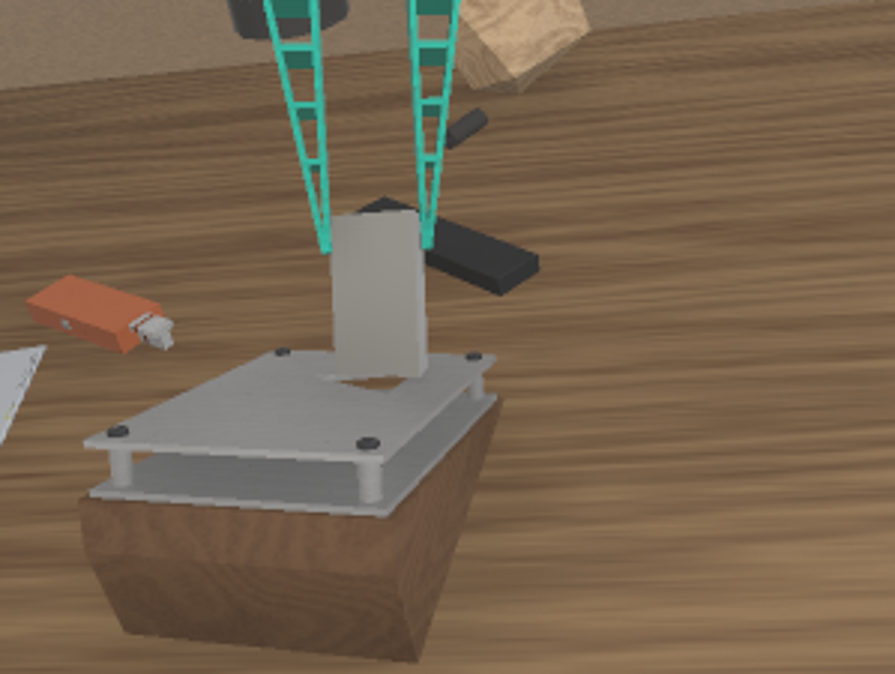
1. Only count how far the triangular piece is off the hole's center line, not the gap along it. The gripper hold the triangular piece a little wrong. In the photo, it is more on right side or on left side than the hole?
Right side
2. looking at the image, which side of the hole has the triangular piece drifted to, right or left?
right
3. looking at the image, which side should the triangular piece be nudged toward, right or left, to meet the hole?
left
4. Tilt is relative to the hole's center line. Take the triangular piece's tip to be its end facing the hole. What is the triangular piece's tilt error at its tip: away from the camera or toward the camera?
The tip is off by 8° toward the camera.
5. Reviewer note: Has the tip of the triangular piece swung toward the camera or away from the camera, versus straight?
The tip has swung 8° toward the camera.
